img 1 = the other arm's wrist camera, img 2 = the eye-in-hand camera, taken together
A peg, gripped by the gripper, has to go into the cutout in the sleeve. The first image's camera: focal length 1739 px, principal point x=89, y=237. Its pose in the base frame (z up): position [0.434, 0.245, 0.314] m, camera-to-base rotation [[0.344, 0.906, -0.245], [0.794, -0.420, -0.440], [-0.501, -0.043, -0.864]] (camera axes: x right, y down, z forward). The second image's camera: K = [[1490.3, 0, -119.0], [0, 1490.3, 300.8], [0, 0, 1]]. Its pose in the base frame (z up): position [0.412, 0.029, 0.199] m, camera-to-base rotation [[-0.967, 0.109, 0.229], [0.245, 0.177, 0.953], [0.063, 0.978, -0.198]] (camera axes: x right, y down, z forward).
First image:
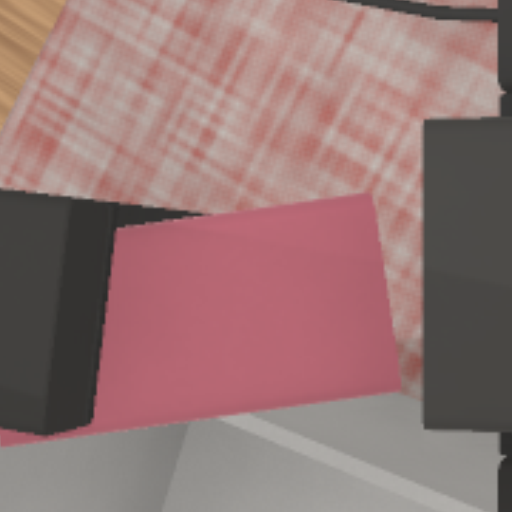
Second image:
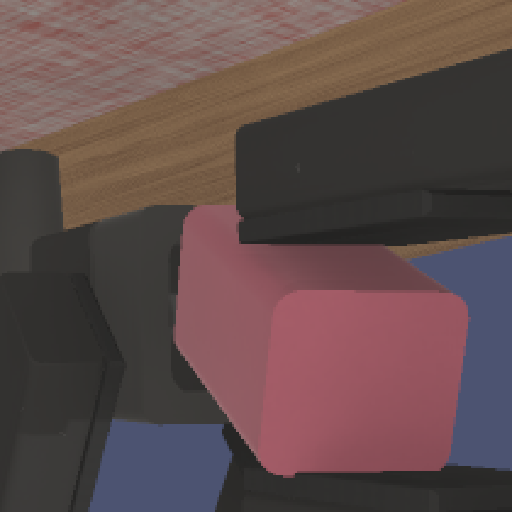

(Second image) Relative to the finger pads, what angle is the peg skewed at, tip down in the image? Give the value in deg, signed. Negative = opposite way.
-18
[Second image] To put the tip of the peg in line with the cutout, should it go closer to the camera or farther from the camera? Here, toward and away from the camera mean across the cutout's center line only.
farther
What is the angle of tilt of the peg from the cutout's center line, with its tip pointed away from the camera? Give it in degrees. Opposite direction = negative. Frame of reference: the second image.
+10
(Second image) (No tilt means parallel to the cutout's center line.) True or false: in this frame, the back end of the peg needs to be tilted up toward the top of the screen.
True
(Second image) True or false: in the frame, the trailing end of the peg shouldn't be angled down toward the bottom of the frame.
True
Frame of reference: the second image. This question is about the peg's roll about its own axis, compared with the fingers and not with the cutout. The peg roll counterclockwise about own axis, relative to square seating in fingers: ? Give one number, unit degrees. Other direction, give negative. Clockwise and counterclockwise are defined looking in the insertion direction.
-1
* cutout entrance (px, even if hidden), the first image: x=446, y=274
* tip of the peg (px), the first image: x=374, y=292
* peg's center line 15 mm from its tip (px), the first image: x=207, y=316
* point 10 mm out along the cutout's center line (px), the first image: x=332, y=273
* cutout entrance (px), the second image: x=244, y=314
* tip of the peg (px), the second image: x=256, y=282
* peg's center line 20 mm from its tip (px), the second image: x=312, y=336
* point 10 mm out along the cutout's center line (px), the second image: x=283, y=311
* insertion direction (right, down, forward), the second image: [-0.18, 0.04, 0.98]
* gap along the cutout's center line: 6.9 mm
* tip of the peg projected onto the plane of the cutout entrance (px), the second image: x=230, y=285
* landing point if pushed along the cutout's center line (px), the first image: x=452, y=293
